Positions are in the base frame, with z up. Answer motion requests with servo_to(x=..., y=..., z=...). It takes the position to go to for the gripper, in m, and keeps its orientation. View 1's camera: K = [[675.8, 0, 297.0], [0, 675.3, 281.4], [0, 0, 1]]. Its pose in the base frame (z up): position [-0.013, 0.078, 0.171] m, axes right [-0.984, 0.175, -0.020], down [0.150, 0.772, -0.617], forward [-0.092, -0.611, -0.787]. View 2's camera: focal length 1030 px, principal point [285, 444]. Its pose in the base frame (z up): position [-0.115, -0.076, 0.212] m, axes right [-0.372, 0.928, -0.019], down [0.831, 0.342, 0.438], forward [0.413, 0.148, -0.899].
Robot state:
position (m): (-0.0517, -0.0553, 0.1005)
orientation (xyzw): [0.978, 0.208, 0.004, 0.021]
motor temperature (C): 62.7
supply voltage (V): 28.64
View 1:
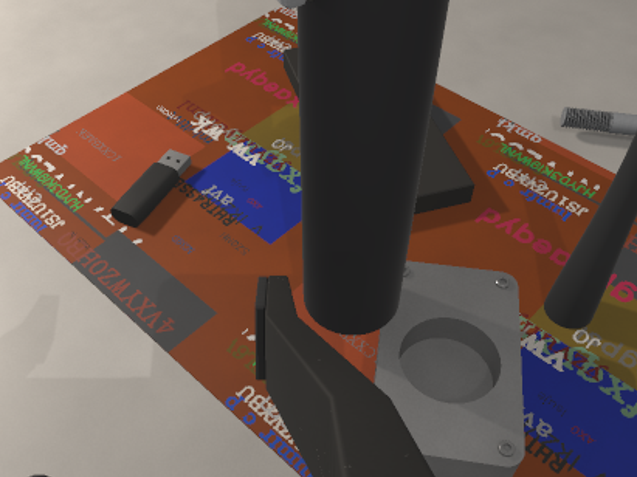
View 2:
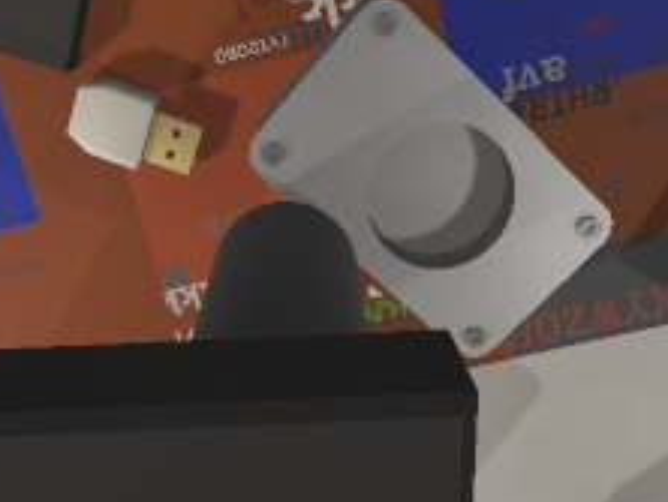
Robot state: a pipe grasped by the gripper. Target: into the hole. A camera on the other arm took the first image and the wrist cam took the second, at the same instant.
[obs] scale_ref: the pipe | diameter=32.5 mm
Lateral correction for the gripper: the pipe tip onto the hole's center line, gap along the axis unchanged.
servo_to(x=-0.0790, y=-0.0291, z=0.1005)
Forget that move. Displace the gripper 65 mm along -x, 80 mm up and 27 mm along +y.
servo_to(x=-0.1167, y=-0.0283, z=0.1805)
